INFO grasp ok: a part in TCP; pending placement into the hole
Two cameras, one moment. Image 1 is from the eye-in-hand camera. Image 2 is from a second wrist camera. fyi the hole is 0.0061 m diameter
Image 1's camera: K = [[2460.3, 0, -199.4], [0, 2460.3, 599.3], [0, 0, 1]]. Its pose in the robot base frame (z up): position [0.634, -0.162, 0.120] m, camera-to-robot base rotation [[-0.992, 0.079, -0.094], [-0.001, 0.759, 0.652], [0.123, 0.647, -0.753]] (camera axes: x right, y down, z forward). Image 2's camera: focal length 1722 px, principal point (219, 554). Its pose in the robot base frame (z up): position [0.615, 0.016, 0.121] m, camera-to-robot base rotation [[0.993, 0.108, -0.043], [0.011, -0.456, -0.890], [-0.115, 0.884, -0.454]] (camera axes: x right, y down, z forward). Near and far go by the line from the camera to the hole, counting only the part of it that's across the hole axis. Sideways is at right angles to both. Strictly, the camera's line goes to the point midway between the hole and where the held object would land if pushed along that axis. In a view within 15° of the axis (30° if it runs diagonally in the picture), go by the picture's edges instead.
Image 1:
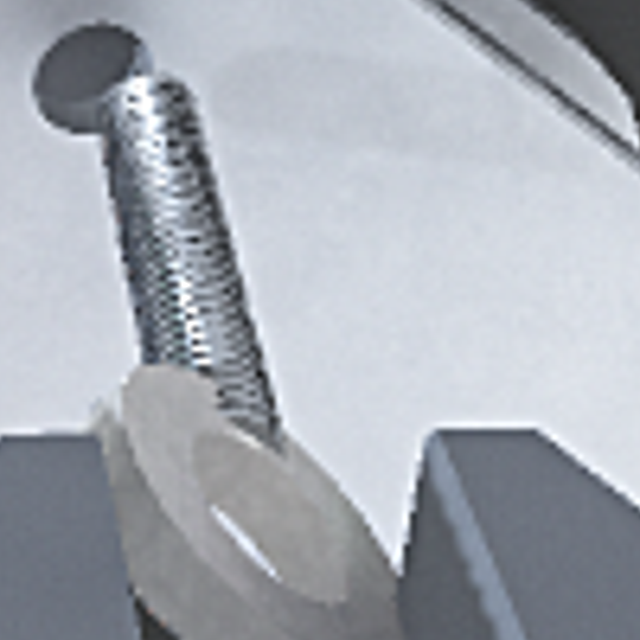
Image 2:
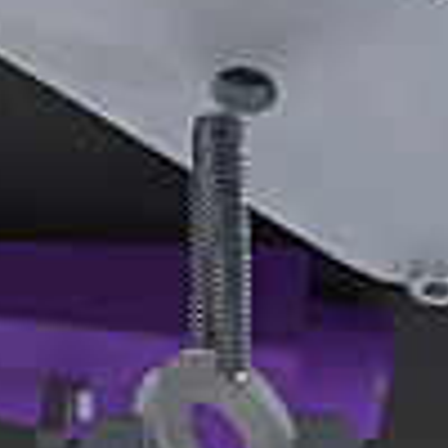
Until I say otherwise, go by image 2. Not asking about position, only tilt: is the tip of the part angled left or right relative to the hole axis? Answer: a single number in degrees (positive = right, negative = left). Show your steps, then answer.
Tip at (219, 127)
30 mm back along its center line: (219, 416)
If it were straight, that would be at (176, 413)
The difference has a component of 42.9 px right
At about 12.39 px/mm, that's 42.9 / 12.39 = 3.5 mm
Its back end leans asin(3.5 / 30) = 7° that way, so its tip points left
=> -7
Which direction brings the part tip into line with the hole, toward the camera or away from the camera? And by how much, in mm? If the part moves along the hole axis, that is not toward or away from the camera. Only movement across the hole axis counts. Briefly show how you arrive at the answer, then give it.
Image 2: tip at (219, 127), hole at (243, 91)
Image 1: tip at (146, 115), hole at (93, 80)
Let g be the gap along the axis, d the offset away from image 2's camera, and s the offset to the right in image 2
s ≈ -1.6 mm
In image 2 it looks 3.4 mm out along the axis: 0.74 g + 0.67 d = 3.4
In image 1 it looks 2.6 mm out along the axis: 0.53 g - 0.74 d - 0.42 s = 2.6
Solving: g = 4.2 mm, d = 0.4 mm
=> 0.4 mm toward
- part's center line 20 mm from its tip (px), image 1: (201, 356)
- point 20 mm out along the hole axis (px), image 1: (192, 307)
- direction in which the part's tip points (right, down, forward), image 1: [-0.01, -0.65, 0.76]
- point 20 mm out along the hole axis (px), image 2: (217, 272)
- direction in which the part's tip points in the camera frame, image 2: [0.00, -0.89, 0.45]
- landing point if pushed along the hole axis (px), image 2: (224, 91)
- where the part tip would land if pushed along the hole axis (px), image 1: (127, 73)
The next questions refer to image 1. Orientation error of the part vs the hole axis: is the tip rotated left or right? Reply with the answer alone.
right
